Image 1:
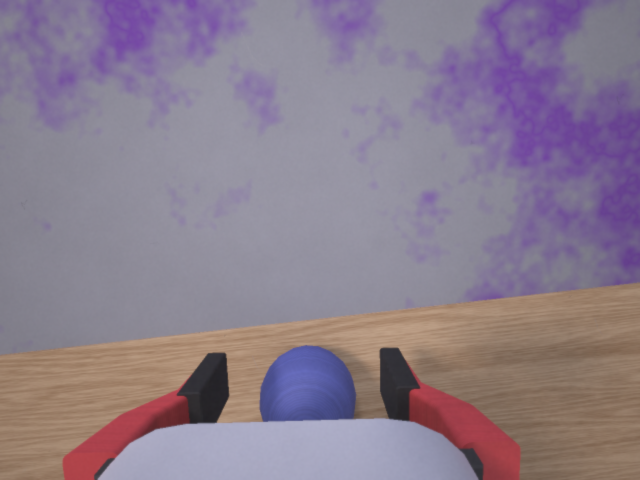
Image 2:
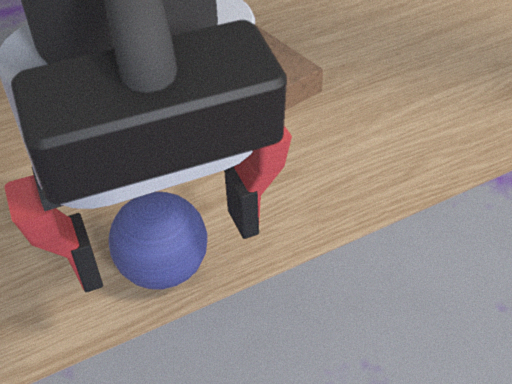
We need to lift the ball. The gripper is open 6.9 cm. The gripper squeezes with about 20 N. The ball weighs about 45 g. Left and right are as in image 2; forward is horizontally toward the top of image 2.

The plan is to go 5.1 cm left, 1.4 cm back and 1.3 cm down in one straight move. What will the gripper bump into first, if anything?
The ball
